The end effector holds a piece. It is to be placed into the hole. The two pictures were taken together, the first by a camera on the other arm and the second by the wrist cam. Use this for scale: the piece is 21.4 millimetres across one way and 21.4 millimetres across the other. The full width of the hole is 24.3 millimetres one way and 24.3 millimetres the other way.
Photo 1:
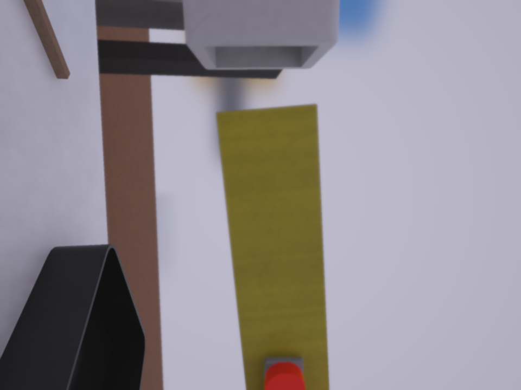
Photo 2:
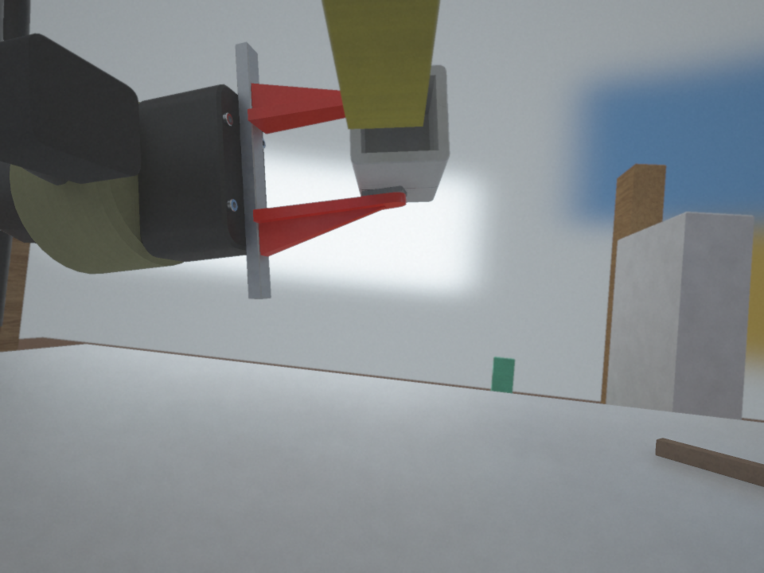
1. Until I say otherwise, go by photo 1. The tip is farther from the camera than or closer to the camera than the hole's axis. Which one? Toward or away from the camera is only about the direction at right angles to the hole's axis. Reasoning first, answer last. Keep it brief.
Photo 1: tip at (264, 110), hole at (260, 58)
Photo 2: tip at (384, 93), hole at (398, 113)
Let g be the gap along the axis, d the offset away from photo 1's camera, and s the offset to the right in photo 1
s ≈ 0.9 mm
In photo 1 it looks 11.6 mm out along the axis: 0.98 g + 0.19 d = 11.6
In photo 2 it looks -4.4 mm across the axis (right is positive): 0.99 d - 0.11 s = -4.4
Solving: g = 12.7 mm, d = -4.3 mm
Answer: Closer
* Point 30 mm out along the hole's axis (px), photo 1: (261, 178)
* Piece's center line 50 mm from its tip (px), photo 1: (278, 296)
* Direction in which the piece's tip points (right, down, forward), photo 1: [-0.08, -0.97, -0.21]
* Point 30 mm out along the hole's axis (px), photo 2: (400, 62)
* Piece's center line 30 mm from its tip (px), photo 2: (381, 20)
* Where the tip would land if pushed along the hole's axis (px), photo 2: (384, 112)
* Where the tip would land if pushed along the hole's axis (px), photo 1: (263, 54)

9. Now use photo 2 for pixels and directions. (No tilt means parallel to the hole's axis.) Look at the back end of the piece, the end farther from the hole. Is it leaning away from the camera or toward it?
Away

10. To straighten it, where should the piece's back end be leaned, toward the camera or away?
It should be leaned toward the camera.
